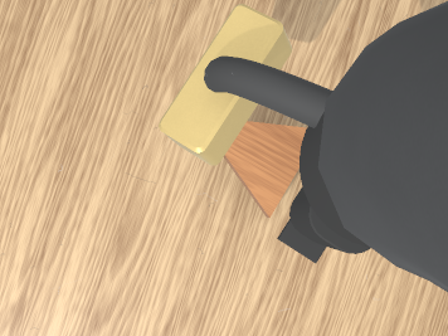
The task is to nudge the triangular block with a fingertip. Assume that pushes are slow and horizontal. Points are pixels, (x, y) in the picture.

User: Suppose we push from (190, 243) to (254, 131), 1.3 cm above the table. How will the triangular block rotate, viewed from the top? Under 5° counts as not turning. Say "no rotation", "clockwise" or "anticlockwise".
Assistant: clockwise
